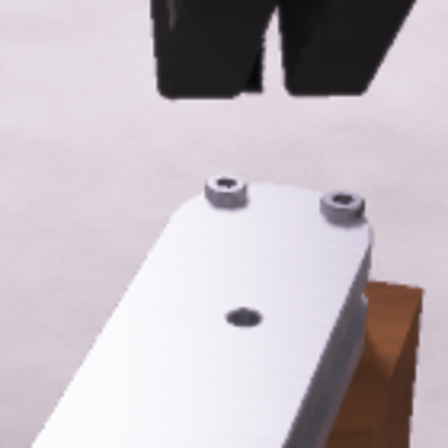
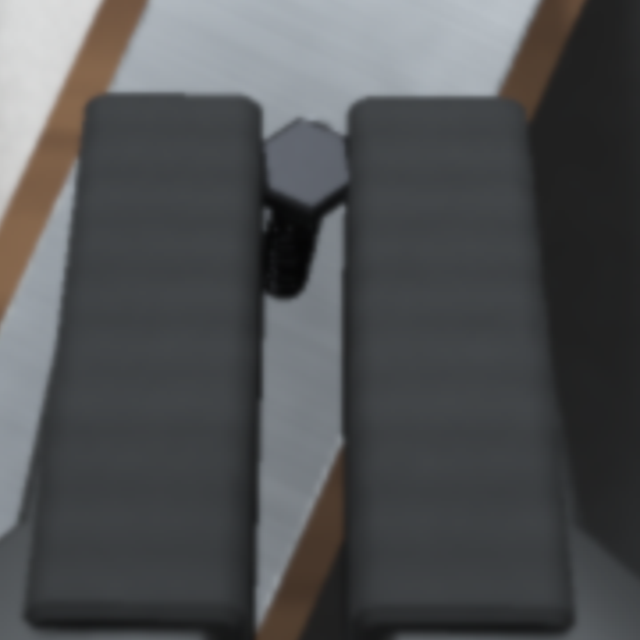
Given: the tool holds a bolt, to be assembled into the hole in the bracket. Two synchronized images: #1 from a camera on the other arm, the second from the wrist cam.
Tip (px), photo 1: [251, 92]
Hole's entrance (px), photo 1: [244, 317]
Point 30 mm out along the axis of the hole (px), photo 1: [252, 80]
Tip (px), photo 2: [283, 277]
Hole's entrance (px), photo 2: [311, 148]
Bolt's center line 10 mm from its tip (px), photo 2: [296, 214]
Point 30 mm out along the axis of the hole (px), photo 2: [298, 209]
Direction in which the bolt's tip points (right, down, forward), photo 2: [-0.08, 0.54, 0.84]
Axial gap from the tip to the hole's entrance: 30.3 mm
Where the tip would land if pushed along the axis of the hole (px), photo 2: [298, 201]
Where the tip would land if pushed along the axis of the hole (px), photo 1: [242, 334]

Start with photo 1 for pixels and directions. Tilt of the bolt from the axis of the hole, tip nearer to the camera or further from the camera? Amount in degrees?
Hard to tell from this view: somewhere between 44 degrees nearer and 15 degrees nearer. A closer look or another angle would help.

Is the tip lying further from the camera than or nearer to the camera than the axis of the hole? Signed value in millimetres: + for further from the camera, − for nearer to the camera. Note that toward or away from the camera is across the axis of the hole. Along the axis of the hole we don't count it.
-4.0

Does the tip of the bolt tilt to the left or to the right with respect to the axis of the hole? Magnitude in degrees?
Hard to tell from this view: somewhere between 24 degrees left and 5 degrees right. A closer look or another angle would help.
